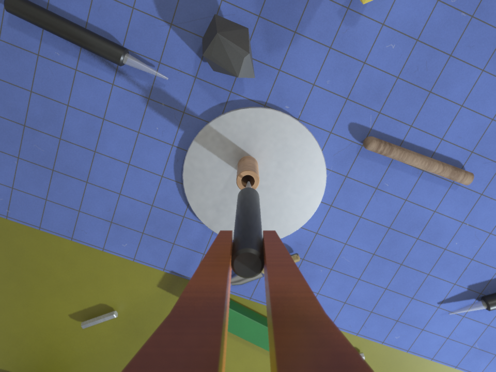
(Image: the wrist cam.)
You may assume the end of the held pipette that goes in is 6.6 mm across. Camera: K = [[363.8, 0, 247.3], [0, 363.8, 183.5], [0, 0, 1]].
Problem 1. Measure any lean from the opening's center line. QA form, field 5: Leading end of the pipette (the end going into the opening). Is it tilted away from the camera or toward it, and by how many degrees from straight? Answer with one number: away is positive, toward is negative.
3°
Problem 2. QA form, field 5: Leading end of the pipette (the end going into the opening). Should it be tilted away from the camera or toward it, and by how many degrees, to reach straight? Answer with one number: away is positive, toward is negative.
-3°
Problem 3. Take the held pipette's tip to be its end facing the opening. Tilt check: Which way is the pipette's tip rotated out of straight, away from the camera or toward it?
The tip is rotated 3° away from the camera.
